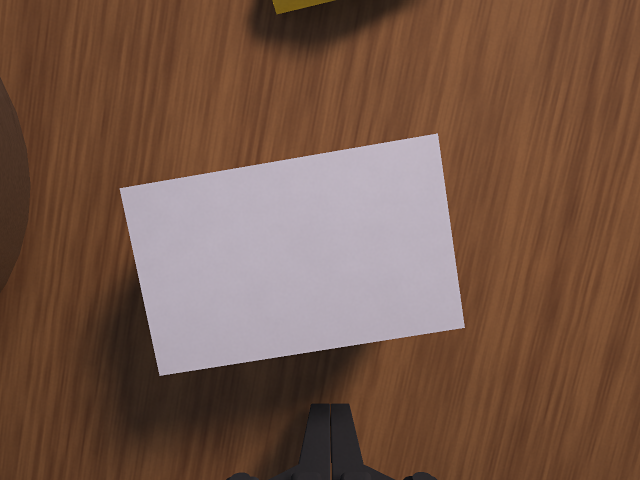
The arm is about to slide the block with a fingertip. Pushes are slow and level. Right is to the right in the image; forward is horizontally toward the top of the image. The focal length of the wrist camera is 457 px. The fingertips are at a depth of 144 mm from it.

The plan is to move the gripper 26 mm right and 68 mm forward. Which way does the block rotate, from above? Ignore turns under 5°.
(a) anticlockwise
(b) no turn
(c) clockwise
a

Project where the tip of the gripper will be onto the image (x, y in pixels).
(418, 201)

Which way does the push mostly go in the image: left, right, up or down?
up

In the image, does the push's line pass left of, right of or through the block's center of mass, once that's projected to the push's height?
Right of it

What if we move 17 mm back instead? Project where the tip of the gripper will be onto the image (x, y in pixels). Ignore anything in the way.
(330, 470)

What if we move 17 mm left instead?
(275, 418)
